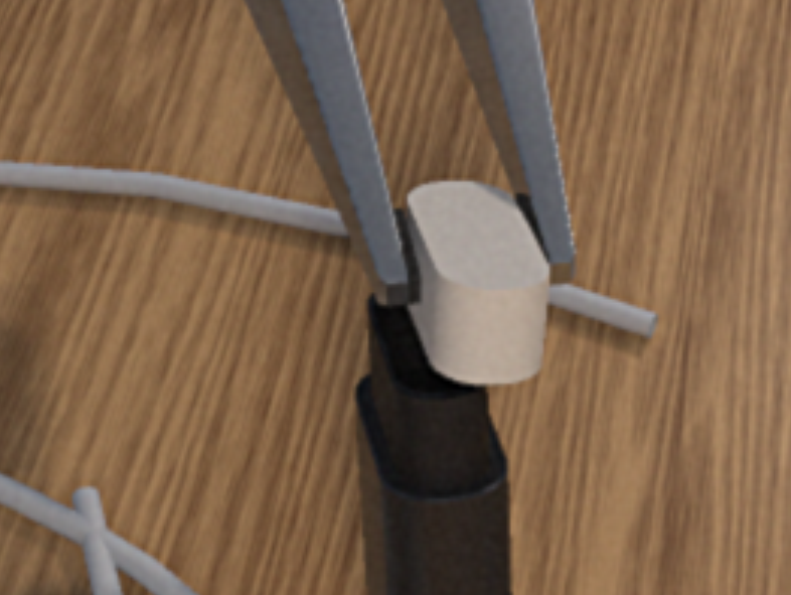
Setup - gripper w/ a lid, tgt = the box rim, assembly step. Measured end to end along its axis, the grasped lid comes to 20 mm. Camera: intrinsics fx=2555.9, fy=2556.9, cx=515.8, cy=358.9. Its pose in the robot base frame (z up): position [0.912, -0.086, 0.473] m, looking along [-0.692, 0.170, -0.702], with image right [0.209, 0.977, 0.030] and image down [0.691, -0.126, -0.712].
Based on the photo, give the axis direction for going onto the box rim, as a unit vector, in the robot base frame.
[0.24, 0.00, -0.97]
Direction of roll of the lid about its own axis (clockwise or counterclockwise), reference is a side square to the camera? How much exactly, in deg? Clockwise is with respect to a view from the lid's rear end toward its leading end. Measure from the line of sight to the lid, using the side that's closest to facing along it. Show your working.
Across its leading end, its midline runs from (415, 327) to (523, 324)
Square to the camera, that would run from (415, 321) to (525, 329)
So it's rolled about 13° counterclockwise
So: Counterclockwise, 13°
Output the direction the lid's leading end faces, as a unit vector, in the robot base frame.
[0.28, -0.11, -0.95]
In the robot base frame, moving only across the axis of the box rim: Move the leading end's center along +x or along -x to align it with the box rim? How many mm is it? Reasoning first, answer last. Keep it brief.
Move right ≈ -8.8 mm, along [0.16, 0.99, 0.04]
Move to the far side ≈ -0.9 mm, along [-0.96, 0.17, -0.24]
x: -8.8 × 0.16 + -0.9 × -0.96 = -0.5 mm
So: -x, 0.5 mm
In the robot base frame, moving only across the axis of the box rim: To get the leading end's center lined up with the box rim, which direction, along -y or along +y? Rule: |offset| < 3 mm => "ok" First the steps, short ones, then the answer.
Move right ≈ -8.8 mm, along [0.16, 0.99, 0.04]
Move to the far side ≈ -0.9 mm, along [-0.96, 0.17, -0.24]
y: -8.8 × 0.99 + -0.9 × 0.17 = -8.9 mm
So: -y
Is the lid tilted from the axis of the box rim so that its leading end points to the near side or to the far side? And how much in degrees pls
Near side, 3°
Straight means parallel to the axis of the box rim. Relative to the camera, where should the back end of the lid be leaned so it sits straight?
Toward the camera
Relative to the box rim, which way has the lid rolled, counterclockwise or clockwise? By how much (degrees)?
0°
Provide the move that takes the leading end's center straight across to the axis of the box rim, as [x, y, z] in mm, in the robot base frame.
[-0.6, -8.8, -0.1]
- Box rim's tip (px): (425, 338)
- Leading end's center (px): (470, 325)
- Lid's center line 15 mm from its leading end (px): (475, 256)
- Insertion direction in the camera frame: [0.02, 0.86, 0.51]
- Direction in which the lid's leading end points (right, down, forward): [-0.07, 0.89, 0.46]
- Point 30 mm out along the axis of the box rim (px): (419, 201)
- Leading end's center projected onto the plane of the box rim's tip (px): (470, 334)
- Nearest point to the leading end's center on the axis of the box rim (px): (425, 329)
